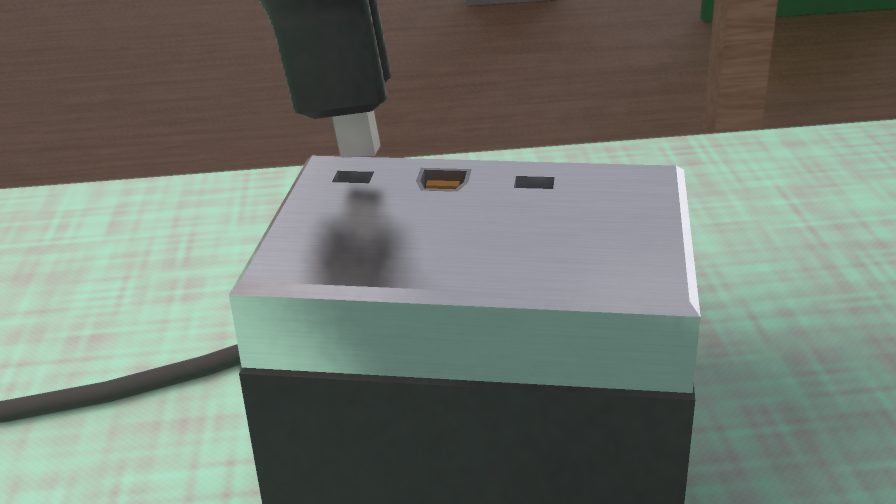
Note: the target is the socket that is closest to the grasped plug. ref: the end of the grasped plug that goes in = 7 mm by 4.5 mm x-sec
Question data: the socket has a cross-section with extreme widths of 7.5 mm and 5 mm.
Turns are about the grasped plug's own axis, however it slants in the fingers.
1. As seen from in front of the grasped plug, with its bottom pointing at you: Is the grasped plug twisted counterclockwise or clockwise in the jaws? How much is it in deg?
8° counterclockwise
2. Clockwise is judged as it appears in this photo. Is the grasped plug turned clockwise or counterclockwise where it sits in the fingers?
clockwise
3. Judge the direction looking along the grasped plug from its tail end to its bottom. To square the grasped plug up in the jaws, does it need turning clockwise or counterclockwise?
counterclockwise
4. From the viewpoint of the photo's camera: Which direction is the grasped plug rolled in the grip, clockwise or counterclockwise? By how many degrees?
8° clockwise
